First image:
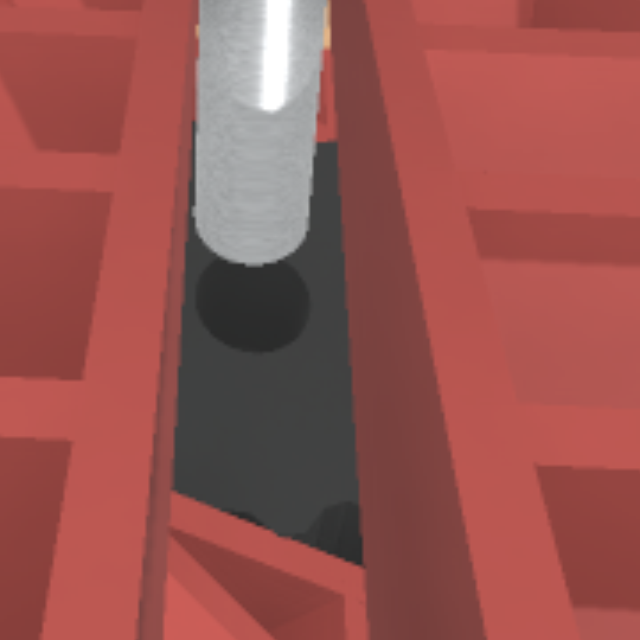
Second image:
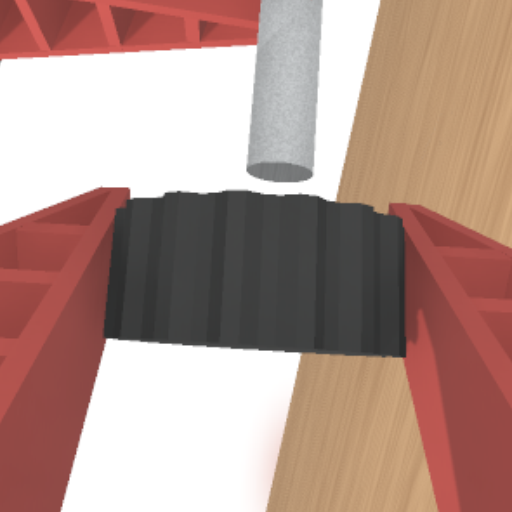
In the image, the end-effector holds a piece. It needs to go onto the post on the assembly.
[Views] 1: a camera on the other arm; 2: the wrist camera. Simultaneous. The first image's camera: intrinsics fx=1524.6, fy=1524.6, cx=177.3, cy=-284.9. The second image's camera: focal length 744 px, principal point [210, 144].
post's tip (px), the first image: [251, 216]
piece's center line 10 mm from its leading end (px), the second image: [254, 314]
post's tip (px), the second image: [279, 172]
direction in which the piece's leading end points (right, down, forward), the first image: [0.07, -0.82, -0.57]
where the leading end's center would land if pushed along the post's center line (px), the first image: [256, 241]
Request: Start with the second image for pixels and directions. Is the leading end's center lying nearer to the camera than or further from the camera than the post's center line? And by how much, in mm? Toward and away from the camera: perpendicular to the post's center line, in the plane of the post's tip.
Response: 0 mm
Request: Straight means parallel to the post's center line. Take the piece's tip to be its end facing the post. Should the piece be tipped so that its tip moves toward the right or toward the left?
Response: Its tip should move toward the right.
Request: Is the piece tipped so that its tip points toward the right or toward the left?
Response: Its tip points toward the left.
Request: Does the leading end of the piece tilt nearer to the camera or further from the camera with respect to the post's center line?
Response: nearer
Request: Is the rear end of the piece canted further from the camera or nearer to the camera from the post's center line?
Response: further
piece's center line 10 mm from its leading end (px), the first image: [239, 384]
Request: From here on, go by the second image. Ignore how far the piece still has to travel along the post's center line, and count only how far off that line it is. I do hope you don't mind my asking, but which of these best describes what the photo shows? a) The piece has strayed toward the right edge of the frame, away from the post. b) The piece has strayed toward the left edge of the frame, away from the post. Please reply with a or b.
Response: b
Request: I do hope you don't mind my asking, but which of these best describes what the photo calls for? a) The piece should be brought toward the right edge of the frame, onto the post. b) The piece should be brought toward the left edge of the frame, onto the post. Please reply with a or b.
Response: a
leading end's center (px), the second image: [258, 221]
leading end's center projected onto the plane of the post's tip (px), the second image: [262, 170]
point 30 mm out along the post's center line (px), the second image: [259, 458]
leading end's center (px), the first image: [252, 299]
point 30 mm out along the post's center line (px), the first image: [237, 475]
